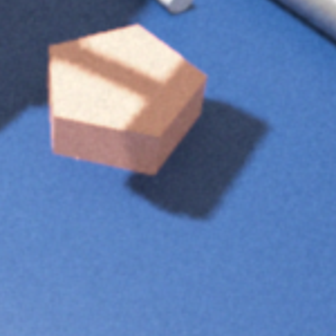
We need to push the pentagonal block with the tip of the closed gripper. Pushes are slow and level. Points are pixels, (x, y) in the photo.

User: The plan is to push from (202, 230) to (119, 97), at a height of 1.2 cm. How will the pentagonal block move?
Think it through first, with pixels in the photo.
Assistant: In the photo, it goes mostly up.
The center of mass is at (119, 97).
The push's line passes through the center of mass.
Pushing up, through the center of mass, slides it with almost no turn.
Answer: It slides along with almost no turn.
